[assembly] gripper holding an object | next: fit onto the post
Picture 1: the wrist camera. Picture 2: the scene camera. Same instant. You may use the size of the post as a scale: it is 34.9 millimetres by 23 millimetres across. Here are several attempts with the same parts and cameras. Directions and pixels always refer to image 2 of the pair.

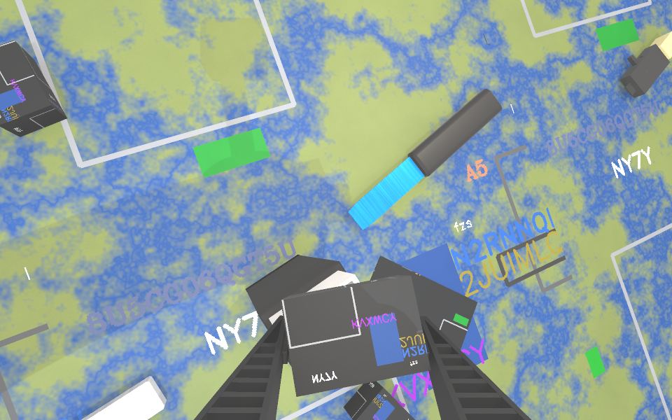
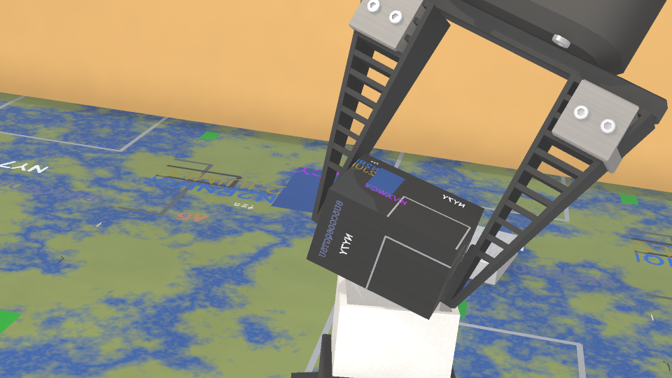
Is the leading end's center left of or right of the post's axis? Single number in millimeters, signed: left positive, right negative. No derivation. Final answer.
+5.1

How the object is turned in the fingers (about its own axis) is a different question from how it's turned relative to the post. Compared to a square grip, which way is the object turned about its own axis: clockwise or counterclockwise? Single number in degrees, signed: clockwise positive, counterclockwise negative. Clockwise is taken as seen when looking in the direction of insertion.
-11

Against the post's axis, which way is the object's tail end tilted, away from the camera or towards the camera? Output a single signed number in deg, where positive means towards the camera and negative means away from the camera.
+10
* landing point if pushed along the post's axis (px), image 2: (380, 290)

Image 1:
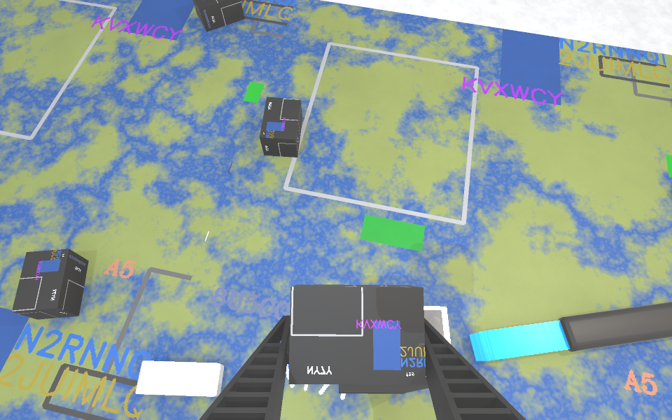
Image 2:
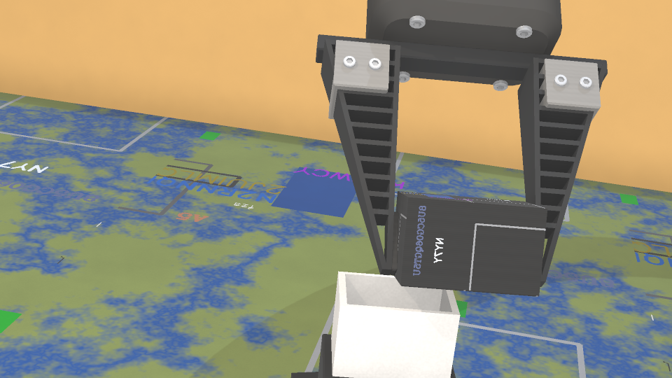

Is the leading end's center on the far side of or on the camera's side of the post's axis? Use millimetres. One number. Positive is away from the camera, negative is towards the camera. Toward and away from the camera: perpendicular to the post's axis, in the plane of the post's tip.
-0.5

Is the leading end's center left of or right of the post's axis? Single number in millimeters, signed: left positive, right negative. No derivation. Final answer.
-18.4

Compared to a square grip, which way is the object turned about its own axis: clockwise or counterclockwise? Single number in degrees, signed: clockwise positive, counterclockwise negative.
0

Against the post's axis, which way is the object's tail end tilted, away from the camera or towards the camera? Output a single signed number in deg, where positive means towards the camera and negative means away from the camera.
-17
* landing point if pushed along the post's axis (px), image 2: (458, 302)

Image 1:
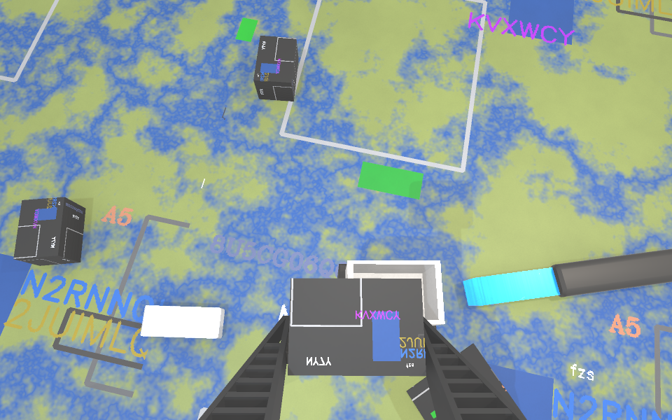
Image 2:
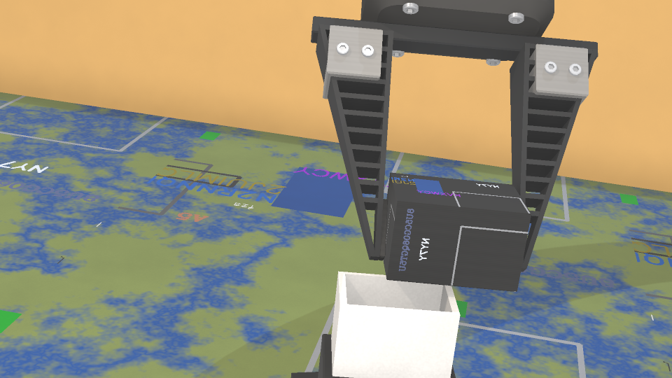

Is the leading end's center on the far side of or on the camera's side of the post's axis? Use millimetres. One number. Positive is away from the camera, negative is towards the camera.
+14.5

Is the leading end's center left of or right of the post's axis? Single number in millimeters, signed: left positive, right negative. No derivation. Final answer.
-13.7

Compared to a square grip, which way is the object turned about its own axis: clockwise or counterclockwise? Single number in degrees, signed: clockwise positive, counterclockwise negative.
0

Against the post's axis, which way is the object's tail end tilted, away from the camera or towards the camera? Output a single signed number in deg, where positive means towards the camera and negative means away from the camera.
-2
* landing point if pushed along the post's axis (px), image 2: (444, 278)

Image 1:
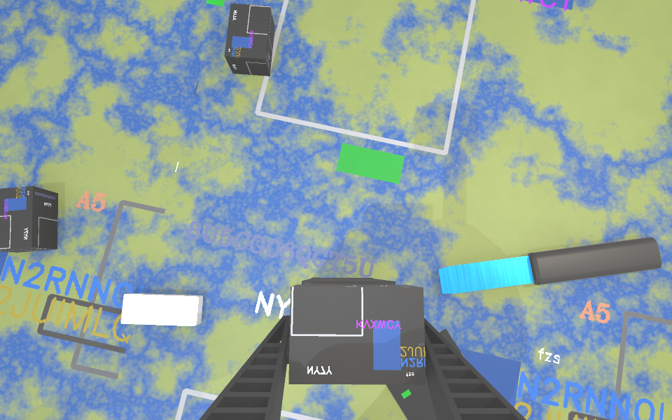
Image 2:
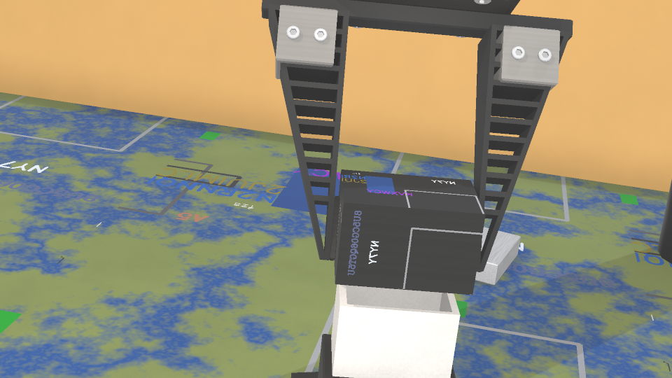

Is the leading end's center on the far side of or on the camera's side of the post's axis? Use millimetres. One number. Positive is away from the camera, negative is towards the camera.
0.0

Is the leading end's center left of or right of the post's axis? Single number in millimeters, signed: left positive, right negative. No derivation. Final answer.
0.0

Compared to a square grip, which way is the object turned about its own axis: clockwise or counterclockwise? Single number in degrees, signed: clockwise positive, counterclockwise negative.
0

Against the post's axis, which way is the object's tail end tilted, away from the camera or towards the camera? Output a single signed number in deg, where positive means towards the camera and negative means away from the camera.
0
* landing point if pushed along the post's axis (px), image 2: (397, 292)
